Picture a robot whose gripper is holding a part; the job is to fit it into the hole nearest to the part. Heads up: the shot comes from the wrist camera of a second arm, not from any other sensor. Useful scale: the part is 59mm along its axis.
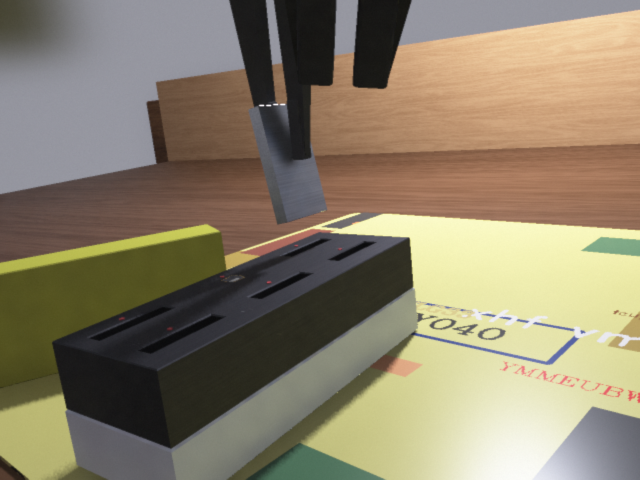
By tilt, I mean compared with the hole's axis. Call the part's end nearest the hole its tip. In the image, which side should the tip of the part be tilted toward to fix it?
Left
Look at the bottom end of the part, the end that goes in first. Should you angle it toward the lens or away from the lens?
away
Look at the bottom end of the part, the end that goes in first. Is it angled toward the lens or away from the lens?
toward
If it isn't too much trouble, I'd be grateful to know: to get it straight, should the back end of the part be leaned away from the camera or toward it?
Toward
